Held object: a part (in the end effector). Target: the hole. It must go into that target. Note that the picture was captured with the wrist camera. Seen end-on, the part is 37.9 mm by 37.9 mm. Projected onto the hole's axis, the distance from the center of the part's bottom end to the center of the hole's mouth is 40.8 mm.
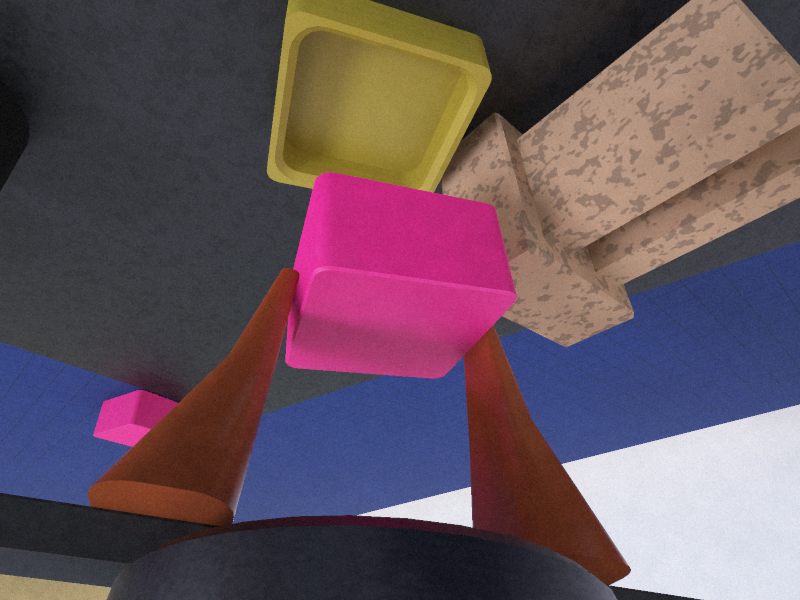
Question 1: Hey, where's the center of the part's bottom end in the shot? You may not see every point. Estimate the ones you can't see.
[386, 247]

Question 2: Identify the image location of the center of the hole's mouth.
[370, 130]

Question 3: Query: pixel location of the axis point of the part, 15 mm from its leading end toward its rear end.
[390, 303]

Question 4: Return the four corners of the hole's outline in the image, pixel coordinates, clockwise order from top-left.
[301, 28], [476, 79], [417, 200], [279, 172]

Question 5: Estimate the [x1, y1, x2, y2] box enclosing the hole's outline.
[279, 28, 476, 200]

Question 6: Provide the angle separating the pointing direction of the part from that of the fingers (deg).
15

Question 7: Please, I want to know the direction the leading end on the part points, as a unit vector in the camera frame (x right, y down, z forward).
[-0.07, -0.84, 0.54]

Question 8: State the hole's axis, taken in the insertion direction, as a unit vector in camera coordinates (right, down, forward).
[-0.05, -0.84, 0.55]

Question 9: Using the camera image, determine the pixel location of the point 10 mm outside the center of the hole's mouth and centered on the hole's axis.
[370, 154]

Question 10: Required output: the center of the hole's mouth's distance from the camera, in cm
13.8 cm

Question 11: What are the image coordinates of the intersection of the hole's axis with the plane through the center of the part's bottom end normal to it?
[372, 246]

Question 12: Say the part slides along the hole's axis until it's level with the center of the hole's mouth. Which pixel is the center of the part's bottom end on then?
[381, 131]

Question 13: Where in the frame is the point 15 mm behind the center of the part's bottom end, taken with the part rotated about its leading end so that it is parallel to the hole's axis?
[388, 303]

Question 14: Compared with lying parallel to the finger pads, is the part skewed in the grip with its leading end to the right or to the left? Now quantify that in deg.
9° left

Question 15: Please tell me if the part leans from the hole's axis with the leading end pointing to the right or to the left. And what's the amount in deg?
1° left

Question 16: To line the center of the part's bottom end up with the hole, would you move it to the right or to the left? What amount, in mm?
3.0 mm left

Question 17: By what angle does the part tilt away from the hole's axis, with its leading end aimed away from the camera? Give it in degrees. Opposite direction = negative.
0
